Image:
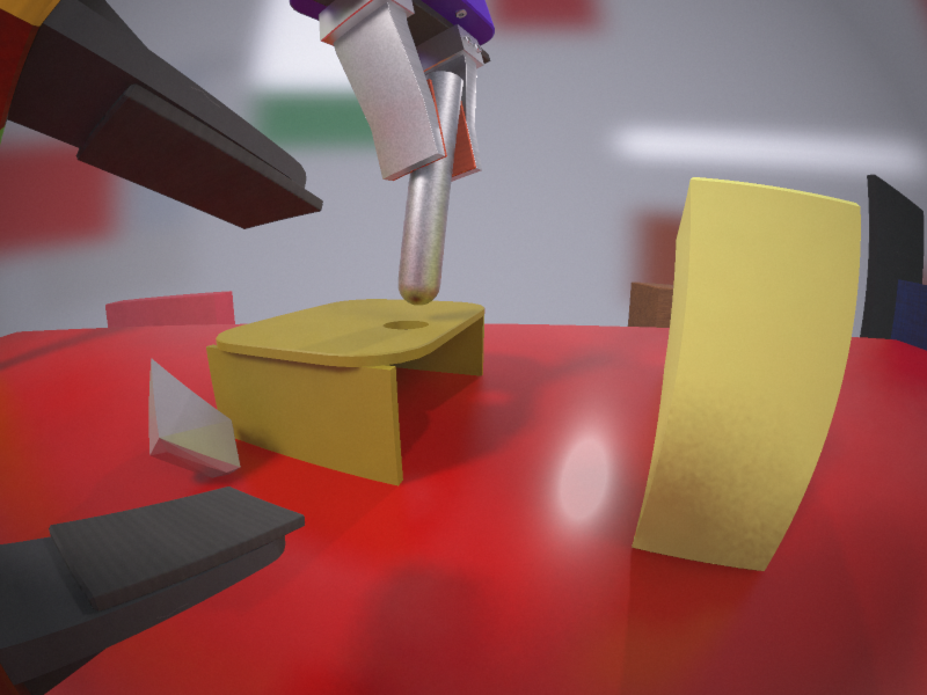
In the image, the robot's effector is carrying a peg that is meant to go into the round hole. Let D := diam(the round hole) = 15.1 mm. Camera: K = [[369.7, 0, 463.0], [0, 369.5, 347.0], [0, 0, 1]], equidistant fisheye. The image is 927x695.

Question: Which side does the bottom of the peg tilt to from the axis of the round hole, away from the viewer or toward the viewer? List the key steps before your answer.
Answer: Bottom at (417, 305)
50 mm back along its center line: (432, 163)
If it were straight, that would be at (417, 159)
The difference has a component of 3.0 px away from the viewer
At about 0.71 px/mm, that's 3.0 / 0.71 = 4.2 mm
Its rear end leans asin(4.2 / 50) = 5° that way, so its bottom points toward the viewer
Answer: toward
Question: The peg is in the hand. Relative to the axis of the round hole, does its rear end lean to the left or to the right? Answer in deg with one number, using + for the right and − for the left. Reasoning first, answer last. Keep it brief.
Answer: Bottom at (417, 305)
50 mm back along its center line: (432, 163)
If it were straight, that would be at (417, 159)
The difference has a component of 15.0 px to the right
At about 2.93 px/mm, that's 15.0 / 2.93 = 5.1 mm
Its rear end leans asin(5.1 / 50) = 6° that way, so its bottom points to the left
Answer: 6
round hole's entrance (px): (405, 324)
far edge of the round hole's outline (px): (406, 320)
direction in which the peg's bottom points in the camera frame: [-0.10, 0.98, 0.15]
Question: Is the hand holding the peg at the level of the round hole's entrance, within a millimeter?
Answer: no
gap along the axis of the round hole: 5.6 mm
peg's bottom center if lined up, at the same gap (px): (405, 307)
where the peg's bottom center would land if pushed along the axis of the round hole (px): (417, 321)
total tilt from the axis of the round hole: 8 degrees
